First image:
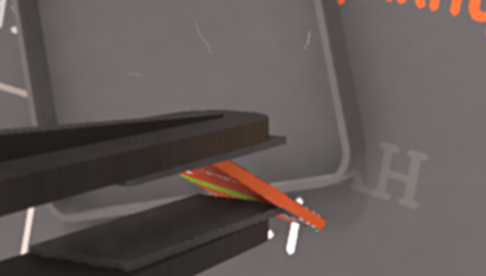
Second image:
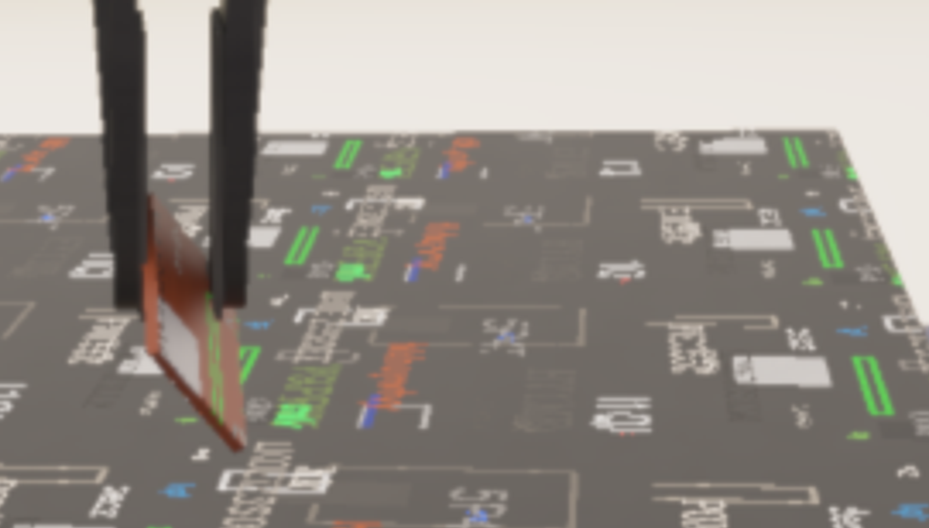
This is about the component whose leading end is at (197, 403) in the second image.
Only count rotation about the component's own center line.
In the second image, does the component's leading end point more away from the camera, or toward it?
Toward
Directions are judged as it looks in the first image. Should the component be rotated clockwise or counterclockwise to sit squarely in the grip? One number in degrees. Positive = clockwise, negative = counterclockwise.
-32
